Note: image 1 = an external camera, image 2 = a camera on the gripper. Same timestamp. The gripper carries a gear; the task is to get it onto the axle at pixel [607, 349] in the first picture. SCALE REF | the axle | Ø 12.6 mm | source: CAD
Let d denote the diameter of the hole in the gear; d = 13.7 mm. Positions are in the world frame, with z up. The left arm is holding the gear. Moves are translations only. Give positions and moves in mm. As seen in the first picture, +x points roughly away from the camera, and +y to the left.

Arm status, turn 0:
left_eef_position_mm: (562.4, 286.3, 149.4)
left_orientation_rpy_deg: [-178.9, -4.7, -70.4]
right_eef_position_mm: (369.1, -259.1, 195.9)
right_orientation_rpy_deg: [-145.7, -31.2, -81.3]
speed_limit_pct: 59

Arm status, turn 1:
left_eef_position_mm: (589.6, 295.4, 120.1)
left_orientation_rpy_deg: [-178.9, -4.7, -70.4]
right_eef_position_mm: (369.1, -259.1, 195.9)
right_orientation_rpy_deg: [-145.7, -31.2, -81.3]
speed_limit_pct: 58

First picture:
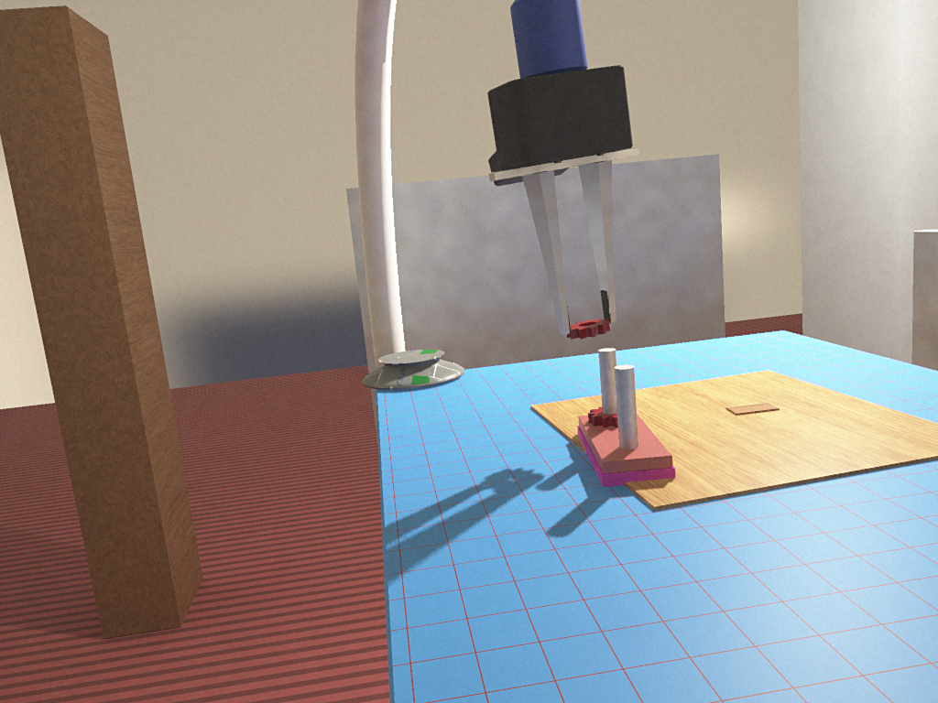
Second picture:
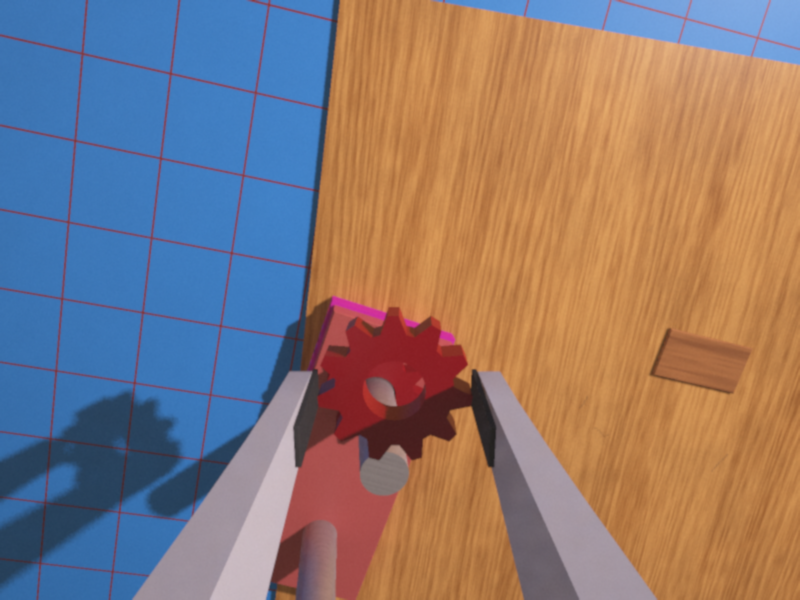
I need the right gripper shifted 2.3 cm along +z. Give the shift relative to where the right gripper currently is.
(0.0, 0.0, 23.0)
